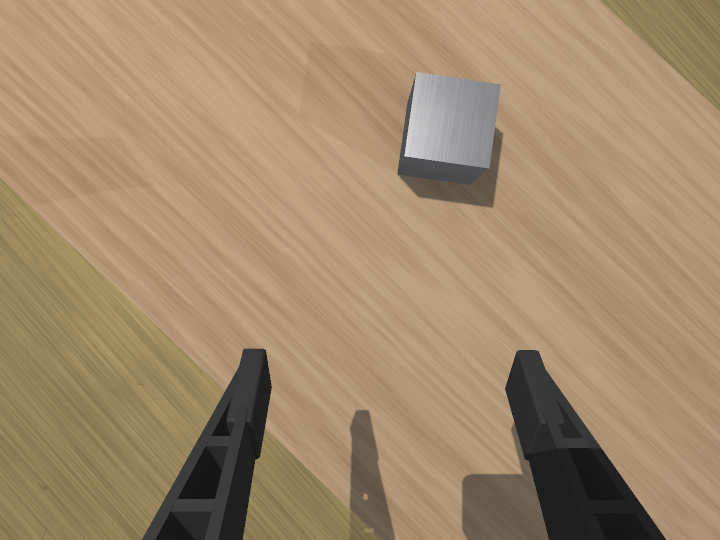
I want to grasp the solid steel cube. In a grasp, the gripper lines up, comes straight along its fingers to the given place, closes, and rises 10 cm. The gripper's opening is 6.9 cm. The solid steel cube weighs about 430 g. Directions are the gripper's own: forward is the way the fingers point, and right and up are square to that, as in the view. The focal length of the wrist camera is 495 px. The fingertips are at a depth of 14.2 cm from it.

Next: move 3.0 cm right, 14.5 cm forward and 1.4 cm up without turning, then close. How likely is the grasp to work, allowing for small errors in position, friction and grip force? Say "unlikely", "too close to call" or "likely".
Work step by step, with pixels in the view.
Open fingertips: (368, 122) and (506, 123)
Their height above the table: 1.1 cm
Way in: clear.
The fingers overlap it by 3.9 cm from their tips.
Width at the pads: 3.9 cm
Once gripped, the pads press on it head-on.
Weight: about 430 g
Center of mass: (445, 132)
The pads can hold that.
Answer: likely

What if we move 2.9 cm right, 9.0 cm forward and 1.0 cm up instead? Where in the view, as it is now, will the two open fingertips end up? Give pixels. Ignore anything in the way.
(366, 182) and (532, 183)

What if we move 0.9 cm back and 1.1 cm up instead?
(259, 368) and (527, 369)

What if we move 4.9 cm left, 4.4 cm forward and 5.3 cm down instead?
(179, 368) and (343, 369)

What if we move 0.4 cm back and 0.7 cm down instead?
(270, 395) and (508, 396)
